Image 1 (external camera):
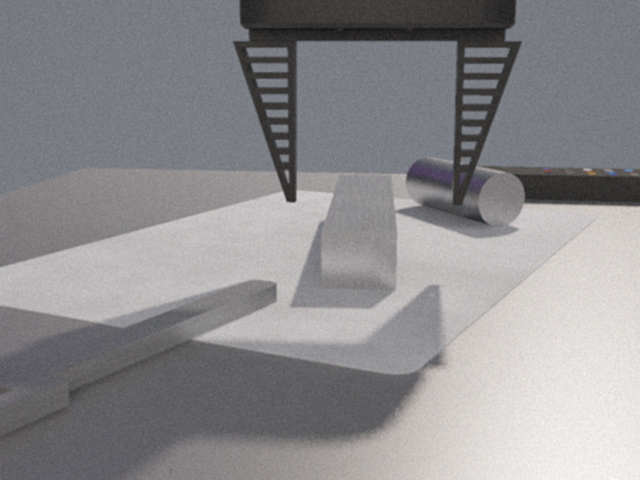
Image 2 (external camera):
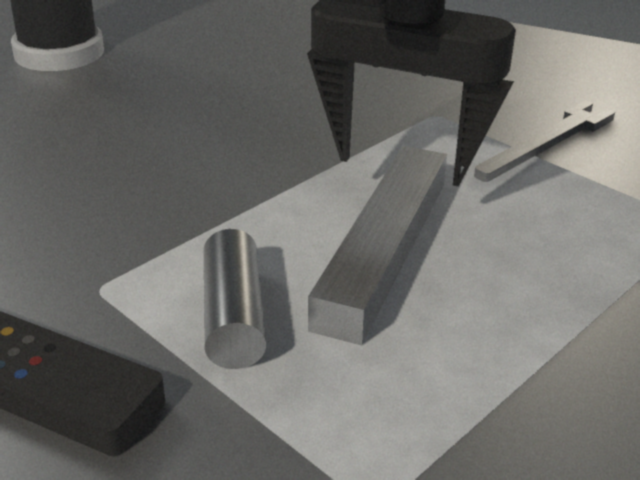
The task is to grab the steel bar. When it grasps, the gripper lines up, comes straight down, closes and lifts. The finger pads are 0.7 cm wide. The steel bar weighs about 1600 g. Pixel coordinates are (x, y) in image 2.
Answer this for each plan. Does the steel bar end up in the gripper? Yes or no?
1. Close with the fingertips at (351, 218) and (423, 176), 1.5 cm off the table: No
